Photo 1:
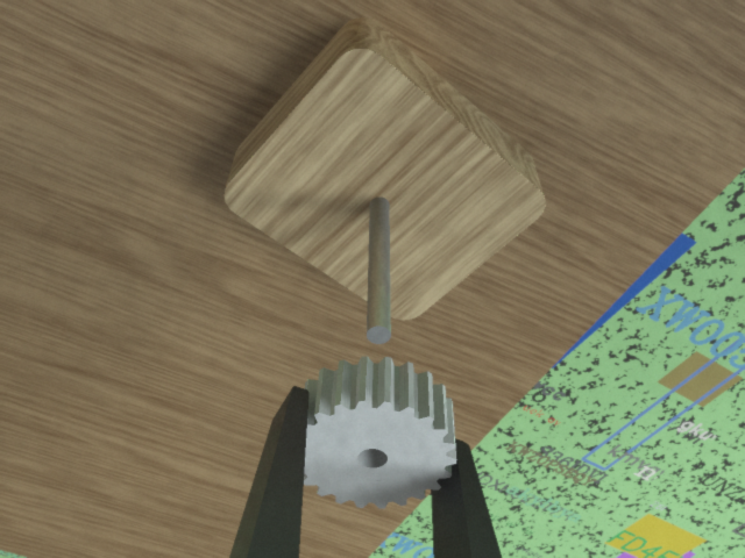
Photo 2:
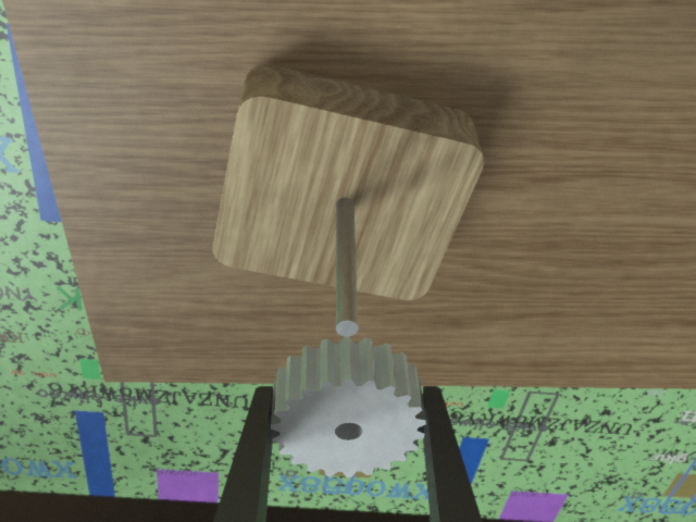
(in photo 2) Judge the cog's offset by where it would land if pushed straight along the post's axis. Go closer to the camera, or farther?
Farther.
